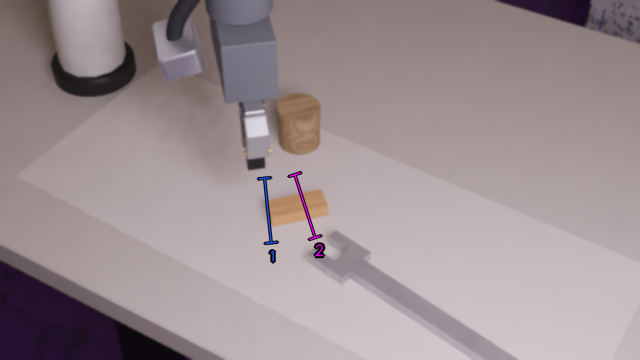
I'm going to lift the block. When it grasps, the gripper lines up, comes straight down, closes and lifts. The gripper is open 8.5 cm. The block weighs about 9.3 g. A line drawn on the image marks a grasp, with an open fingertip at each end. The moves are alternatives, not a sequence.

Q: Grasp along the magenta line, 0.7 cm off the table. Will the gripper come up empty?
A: No

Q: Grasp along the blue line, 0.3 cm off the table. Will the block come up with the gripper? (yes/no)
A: yes
